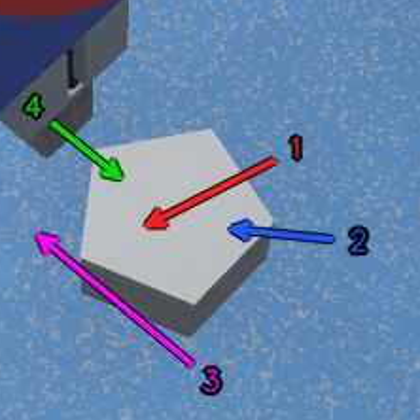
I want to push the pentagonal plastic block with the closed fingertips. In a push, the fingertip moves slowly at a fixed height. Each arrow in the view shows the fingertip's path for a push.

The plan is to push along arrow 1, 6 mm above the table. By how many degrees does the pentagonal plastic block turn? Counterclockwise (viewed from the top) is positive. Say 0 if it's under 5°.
29
